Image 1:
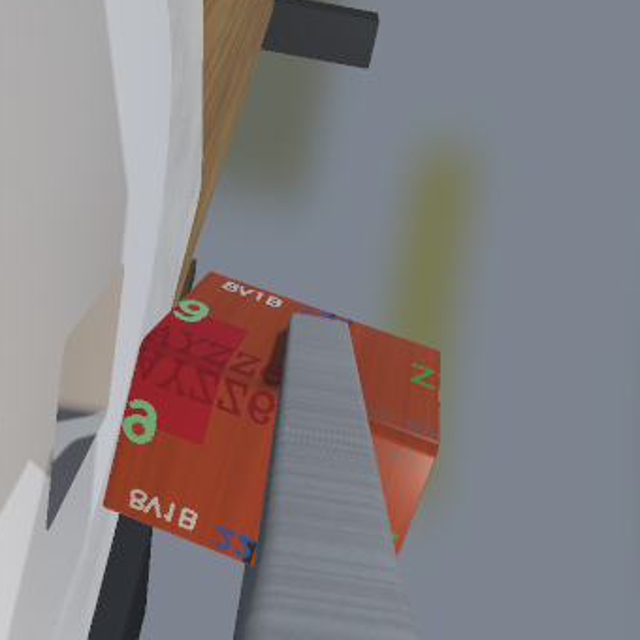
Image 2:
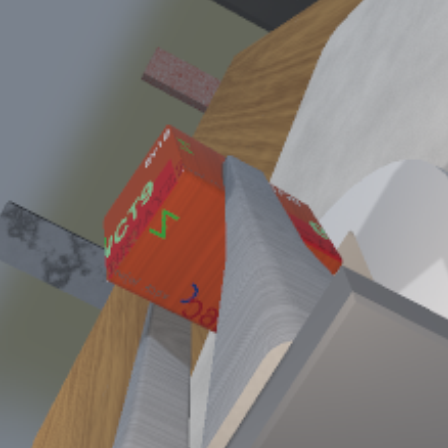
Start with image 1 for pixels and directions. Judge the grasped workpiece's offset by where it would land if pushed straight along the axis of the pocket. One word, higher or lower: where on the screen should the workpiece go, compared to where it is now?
lower

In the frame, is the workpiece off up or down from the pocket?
up

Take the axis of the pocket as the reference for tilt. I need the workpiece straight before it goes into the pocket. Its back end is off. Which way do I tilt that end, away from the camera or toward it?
Away from the camera.

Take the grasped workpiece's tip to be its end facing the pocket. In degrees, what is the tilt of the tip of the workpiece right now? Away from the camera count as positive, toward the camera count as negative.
+7°

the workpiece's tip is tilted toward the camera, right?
no

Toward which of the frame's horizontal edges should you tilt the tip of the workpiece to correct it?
Toward the bottom edge

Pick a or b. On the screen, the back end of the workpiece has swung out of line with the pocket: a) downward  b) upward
a

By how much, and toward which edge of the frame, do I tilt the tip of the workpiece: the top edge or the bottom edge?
11° toward the bottom edge

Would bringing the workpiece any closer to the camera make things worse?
No

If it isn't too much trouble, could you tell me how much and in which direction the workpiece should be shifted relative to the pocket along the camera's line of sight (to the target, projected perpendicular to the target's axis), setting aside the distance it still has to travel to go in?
4.0 mm toward the camera
